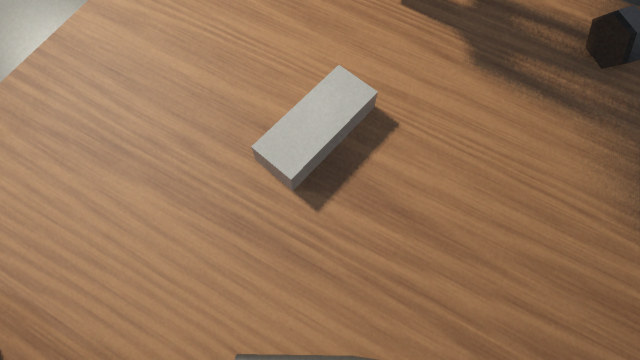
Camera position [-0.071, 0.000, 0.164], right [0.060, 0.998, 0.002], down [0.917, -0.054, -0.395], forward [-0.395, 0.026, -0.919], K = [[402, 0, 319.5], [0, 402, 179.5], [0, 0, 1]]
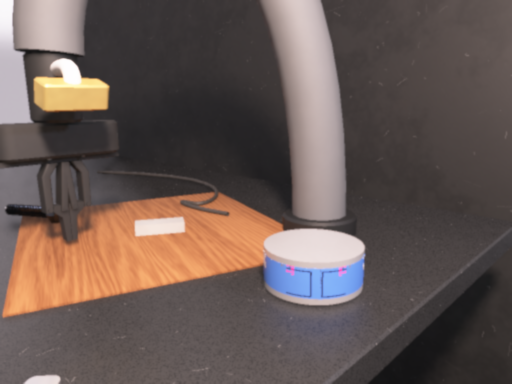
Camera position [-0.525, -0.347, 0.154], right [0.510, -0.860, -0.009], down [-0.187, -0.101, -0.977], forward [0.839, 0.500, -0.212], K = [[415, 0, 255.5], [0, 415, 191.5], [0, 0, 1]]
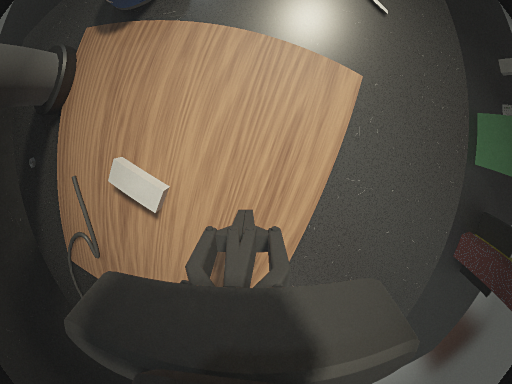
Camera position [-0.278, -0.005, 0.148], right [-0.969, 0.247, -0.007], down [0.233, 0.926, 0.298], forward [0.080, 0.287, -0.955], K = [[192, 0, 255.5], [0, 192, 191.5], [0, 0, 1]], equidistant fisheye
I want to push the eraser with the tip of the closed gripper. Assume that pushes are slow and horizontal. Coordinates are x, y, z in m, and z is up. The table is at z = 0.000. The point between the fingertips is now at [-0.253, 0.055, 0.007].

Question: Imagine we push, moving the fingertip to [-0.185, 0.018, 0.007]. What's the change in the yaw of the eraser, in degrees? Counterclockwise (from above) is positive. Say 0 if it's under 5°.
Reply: 0

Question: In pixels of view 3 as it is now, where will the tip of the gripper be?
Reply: [157, 192]

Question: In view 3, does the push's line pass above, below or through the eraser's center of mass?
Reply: Through it

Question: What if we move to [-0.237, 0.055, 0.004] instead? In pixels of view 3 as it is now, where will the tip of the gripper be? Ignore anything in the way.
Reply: [228, 218]

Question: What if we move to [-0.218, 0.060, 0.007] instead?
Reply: [207, 229]
